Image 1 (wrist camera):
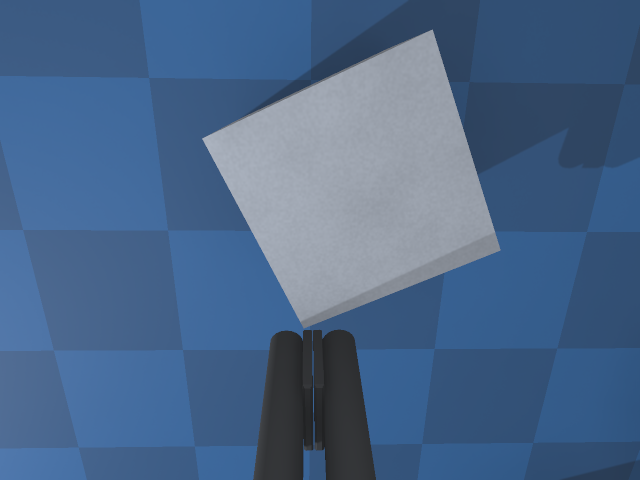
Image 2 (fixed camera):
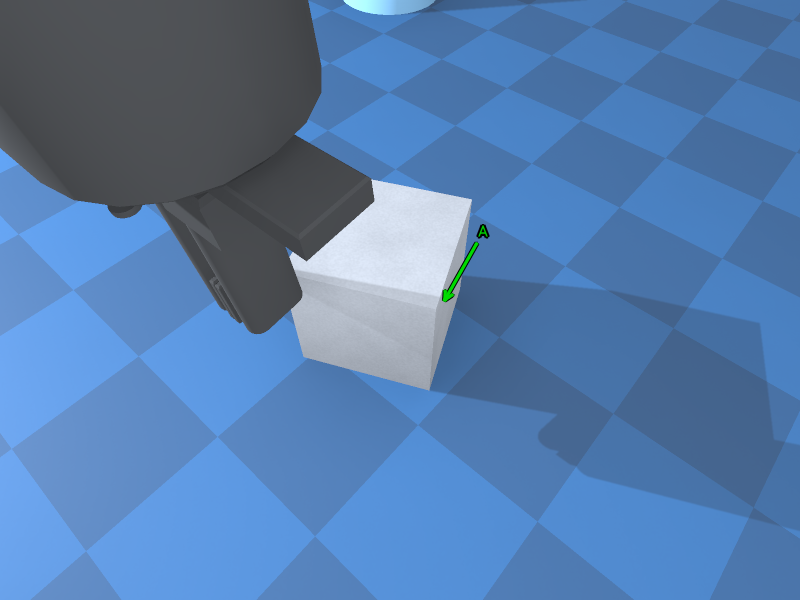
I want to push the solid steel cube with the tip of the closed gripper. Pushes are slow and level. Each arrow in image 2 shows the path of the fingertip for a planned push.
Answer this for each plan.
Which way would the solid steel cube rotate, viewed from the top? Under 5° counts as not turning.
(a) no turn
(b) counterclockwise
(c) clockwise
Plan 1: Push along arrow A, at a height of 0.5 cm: c
